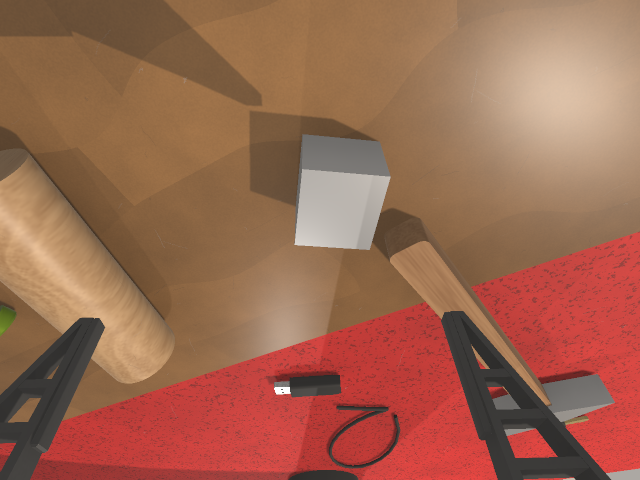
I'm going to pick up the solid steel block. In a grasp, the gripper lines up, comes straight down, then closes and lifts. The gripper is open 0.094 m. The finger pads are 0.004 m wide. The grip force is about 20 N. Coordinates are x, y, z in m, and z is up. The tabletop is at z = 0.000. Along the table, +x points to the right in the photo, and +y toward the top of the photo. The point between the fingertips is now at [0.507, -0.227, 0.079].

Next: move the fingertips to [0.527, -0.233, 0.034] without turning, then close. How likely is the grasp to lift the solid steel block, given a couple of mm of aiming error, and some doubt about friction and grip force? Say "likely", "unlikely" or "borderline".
unlikely
